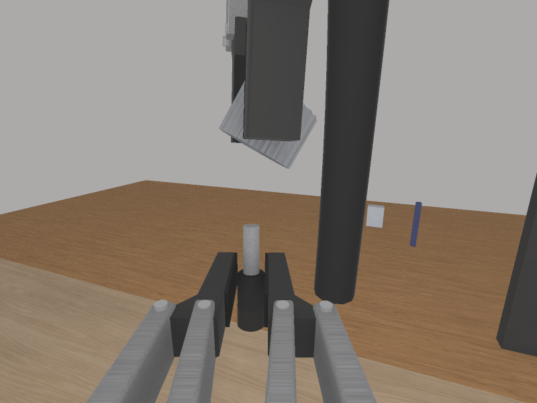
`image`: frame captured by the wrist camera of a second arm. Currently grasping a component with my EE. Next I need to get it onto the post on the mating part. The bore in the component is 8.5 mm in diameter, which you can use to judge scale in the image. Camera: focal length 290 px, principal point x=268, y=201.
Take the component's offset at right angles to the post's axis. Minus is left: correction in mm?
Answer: -1.4 mm

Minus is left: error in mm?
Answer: 1.4 mm

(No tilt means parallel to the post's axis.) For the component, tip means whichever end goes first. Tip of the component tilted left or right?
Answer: Left

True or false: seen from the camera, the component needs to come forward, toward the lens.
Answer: False
